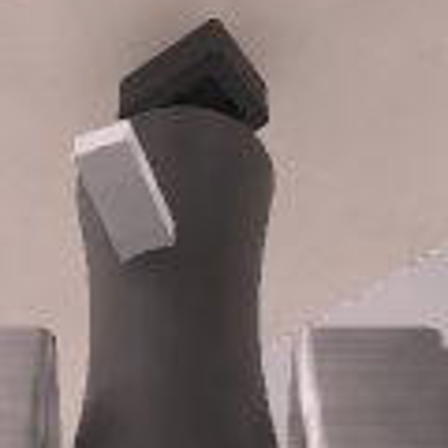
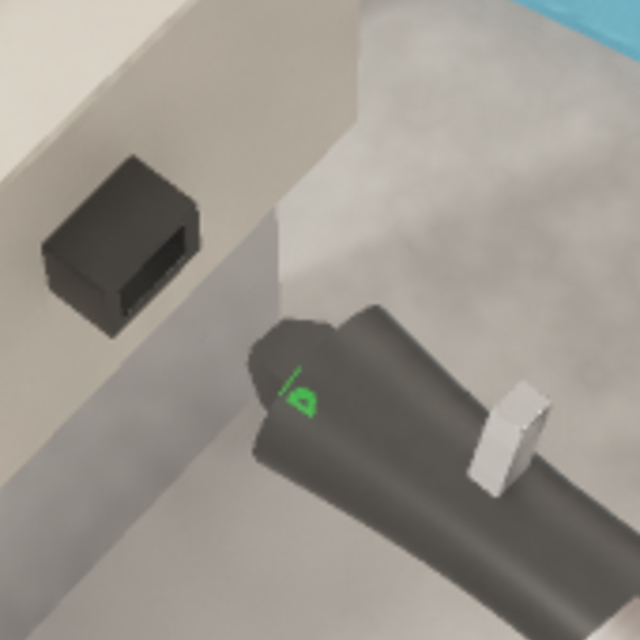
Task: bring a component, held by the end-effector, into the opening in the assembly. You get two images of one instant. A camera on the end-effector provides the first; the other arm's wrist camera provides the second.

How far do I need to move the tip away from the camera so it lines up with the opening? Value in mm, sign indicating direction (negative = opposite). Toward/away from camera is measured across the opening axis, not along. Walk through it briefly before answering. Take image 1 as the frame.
Image 1: tip at (174, 157), opening at (193, 118)
Image 2: tip at (265, 341), opening at (154, 271)
Let g be the gap along the axis, d the offset away from image 1's camera, and s the offset to the right in image 1
s ≈ -1.4 mm
In image 1 it looks 2.7 mm out along the axis: 0.44 g + 0.9 d + 0.01 s = 2.7
In image 2 it looks 8.8 mm out along the axis: 0.94 g + 0.2 d + 0.27 s = 8.8
Solving: g = 10.2 mm, d = -2.0 mm
=> 2.0
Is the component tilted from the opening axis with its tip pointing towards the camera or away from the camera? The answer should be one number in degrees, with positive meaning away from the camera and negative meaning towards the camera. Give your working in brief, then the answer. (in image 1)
If it were straight, the component would be seen about 28° from end-on
It's seen about 28° from end-on
Its back end leans 28 - 28 = 0°
=> 0
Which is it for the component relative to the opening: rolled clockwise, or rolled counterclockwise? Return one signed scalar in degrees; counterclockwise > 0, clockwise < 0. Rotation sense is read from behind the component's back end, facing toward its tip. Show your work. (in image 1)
Across its tip, its midline runs from (152, 164) to (197, 149)
Matched to the opening, that would run from (155, 169) to (194, 144)
So it's rolled about 15° clockwise
=> -15
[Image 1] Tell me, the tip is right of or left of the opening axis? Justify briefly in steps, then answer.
Tip at (174, 157), opening at (193, 118)
Gap along the axis ≈ 10.2 mm
Pushed straight in, it lands at (175, 93)
Its miss has a component of 18.5 px left
Scale that way ≈ 13.08 px/mm
Offset = 18.5 / 13.08 = 1.4 mm
=> Left
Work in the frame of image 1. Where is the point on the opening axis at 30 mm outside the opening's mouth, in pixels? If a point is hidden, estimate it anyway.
(197, 336)
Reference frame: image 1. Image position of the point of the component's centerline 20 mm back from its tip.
(174, 311)
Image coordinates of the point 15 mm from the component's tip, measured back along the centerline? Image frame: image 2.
(436, 473)
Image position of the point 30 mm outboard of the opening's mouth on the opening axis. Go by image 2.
(491, 531)
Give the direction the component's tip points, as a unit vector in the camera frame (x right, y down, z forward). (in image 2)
[-0.77, -0.58, 0.27]
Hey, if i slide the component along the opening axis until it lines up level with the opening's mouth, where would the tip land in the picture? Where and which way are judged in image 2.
(152, 254)
